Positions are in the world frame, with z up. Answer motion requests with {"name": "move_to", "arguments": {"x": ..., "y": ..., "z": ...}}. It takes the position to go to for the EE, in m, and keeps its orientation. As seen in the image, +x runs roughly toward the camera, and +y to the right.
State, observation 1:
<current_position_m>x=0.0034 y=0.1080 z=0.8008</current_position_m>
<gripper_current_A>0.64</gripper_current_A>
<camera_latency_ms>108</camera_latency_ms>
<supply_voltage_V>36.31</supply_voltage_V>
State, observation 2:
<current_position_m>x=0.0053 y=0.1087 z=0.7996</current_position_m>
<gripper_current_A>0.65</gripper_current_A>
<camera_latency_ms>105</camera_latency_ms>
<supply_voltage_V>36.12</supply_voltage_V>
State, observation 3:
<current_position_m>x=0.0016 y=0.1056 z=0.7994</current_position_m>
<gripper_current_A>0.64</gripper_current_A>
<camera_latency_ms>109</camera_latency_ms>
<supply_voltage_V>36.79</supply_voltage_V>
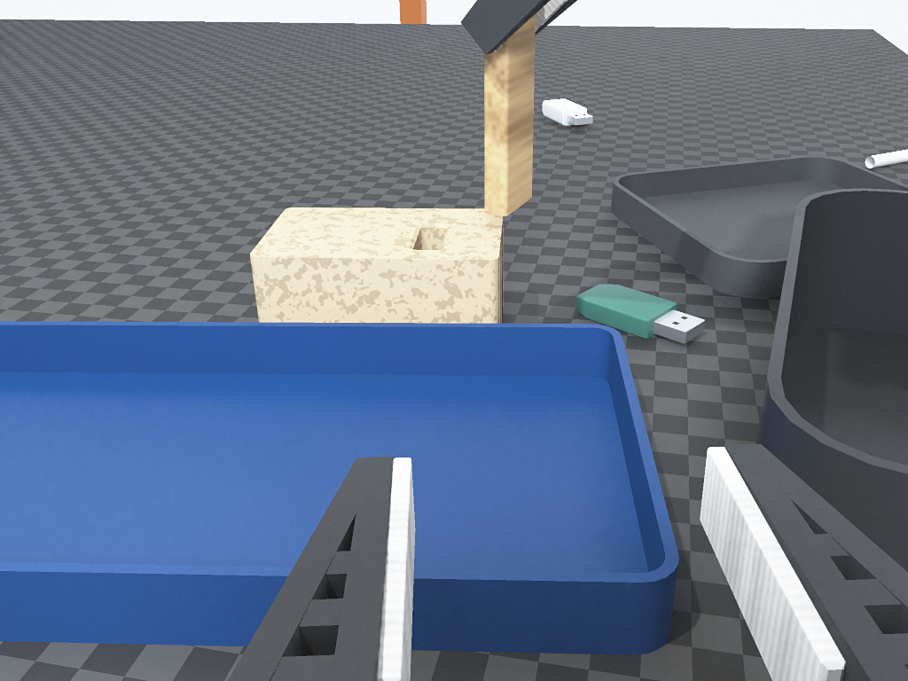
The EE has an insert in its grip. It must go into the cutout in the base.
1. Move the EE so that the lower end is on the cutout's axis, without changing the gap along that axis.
{"name": "move_to", "arguments": {"x": -0.0010, "y": 0.0816, "z": 0.7994}}
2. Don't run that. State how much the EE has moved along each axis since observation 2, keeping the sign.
x=-0.0037 y=-0.0031 z=-0.0002
